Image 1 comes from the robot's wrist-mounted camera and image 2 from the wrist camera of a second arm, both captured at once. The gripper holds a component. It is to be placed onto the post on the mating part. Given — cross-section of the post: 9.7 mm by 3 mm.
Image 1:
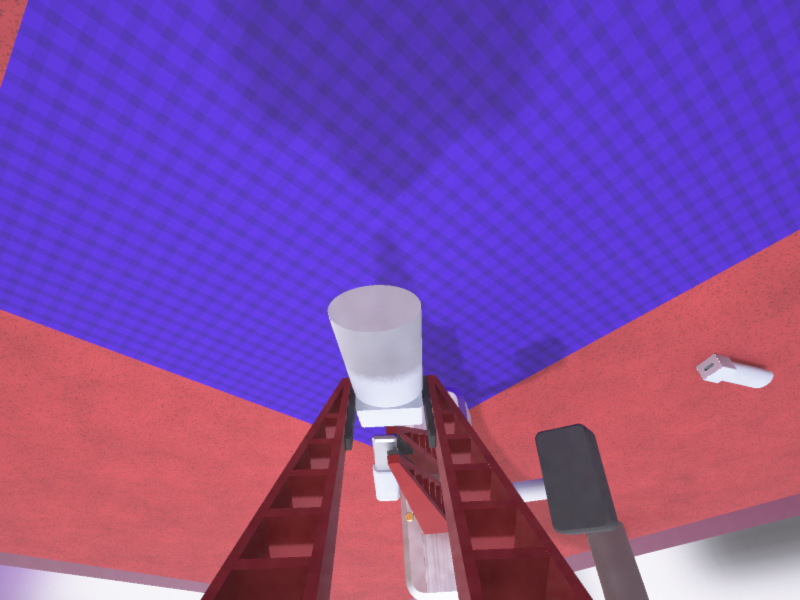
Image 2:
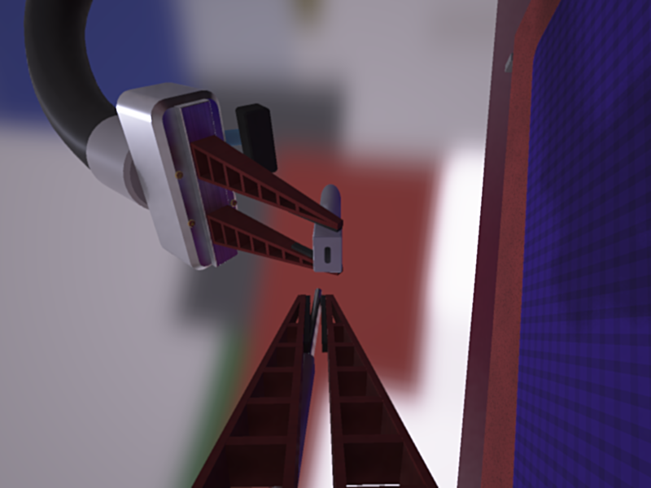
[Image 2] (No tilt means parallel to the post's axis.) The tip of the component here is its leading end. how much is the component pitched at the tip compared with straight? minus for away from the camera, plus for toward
+4°
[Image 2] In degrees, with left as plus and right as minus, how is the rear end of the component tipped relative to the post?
+3°
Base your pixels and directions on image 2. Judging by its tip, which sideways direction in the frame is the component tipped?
Right
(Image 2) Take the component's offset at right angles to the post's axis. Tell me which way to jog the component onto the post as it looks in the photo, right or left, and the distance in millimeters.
Left, 0.8 millimeters
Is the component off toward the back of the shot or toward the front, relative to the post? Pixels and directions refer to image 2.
Toward the front
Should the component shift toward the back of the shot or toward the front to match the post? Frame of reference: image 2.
Toward the back
